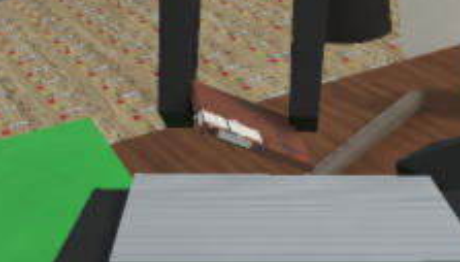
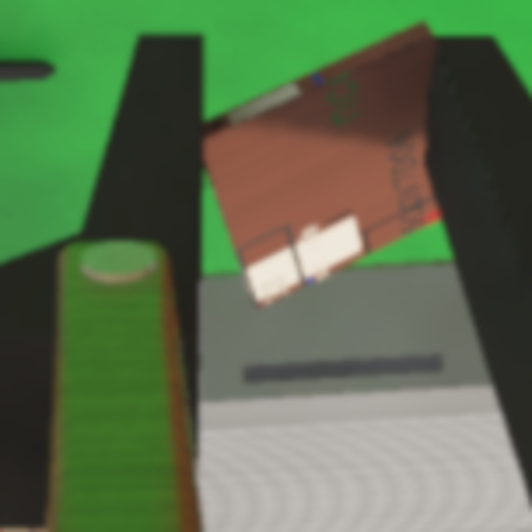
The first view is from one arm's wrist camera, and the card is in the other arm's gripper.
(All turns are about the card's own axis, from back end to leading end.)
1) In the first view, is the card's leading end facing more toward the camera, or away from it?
toward
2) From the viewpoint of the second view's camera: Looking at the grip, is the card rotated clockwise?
no
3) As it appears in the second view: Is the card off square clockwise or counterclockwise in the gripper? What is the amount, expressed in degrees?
counterclockwise, 23°
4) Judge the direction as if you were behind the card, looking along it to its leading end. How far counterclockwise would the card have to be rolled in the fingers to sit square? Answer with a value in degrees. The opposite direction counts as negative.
-23
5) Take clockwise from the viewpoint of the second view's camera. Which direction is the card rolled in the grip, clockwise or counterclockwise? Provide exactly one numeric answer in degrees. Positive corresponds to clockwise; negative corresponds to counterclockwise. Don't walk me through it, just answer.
-23
